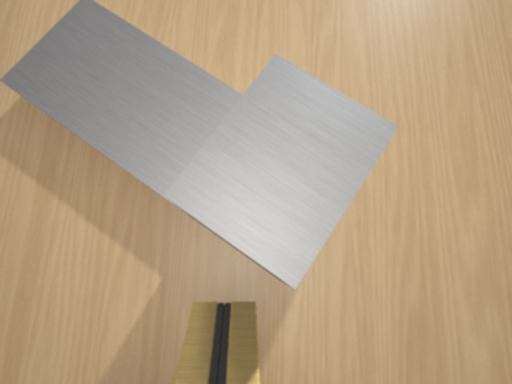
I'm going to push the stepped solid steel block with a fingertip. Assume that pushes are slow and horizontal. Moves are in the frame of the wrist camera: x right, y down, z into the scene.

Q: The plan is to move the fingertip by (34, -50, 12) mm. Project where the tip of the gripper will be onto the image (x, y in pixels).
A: (320, 167)

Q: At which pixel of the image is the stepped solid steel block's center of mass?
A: (216, 148)

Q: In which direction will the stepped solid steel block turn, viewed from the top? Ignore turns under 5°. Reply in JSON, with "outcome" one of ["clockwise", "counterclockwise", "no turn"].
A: {"outcome": "counterclockwise"}

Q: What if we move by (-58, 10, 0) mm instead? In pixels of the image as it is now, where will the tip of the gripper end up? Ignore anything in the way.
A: (48, 345)

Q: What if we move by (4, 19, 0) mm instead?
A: (238, 372)
